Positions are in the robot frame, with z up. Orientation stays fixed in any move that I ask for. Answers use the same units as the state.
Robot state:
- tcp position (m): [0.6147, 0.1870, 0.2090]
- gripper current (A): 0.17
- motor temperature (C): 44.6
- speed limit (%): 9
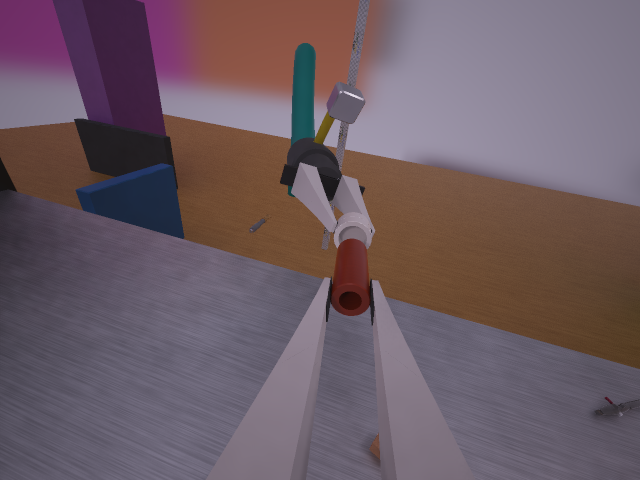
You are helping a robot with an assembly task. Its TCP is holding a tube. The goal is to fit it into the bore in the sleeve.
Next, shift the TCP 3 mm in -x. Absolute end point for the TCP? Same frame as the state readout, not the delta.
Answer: [0.6117, 0.1870, 0.2090]
